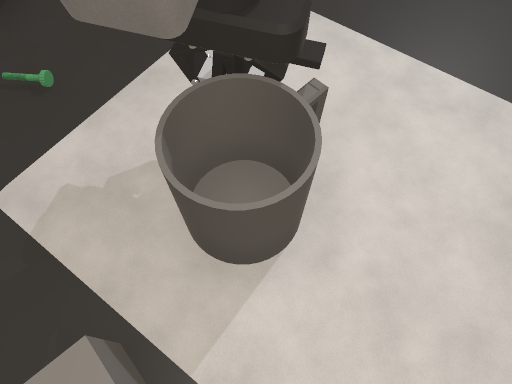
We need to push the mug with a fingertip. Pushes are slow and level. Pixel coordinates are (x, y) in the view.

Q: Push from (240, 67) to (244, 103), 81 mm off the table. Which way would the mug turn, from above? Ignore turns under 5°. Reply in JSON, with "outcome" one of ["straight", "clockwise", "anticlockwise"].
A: {"outcome": "straight"}

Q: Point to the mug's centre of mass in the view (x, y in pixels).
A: (248, 177)
